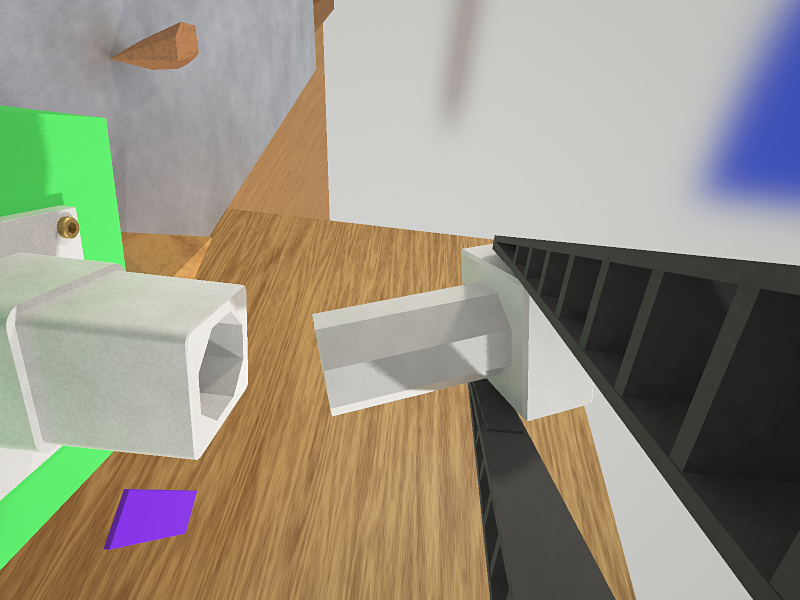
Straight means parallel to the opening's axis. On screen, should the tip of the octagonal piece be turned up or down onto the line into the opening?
up

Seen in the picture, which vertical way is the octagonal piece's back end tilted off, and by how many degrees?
Up, 19.0°

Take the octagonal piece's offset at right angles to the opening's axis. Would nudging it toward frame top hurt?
Yes

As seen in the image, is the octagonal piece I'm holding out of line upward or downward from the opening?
upward

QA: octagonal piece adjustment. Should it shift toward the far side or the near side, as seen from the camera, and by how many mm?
Near side, 4.7 mm

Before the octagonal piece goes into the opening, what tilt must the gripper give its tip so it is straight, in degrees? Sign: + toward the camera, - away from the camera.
-8.8°
